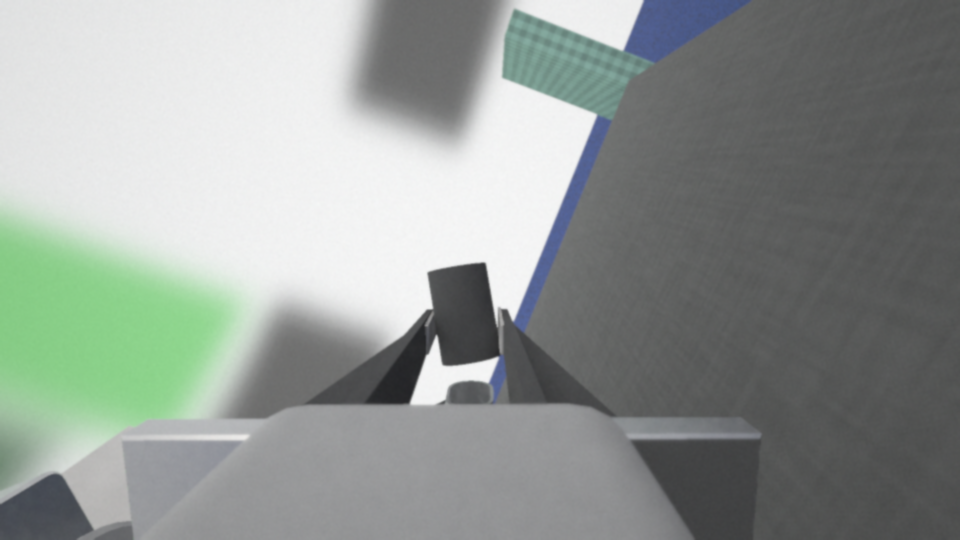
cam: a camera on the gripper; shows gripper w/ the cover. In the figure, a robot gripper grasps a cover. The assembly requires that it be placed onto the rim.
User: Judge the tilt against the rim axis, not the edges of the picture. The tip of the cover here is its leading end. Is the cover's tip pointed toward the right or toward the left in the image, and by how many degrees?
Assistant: Toward the right, 9°
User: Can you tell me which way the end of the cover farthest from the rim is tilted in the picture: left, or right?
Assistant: Left
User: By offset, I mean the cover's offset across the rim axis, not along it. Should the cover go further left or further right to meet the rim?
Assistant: left
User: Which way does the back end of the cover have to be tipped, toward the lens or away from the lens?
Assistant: Toward the lens
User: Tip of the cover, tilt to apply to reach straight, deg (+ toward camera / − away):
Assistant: -11°
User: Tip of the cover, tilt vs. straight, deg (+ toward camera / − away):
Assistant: 11°
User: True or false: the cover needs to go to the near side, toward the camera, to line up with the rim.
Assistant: True
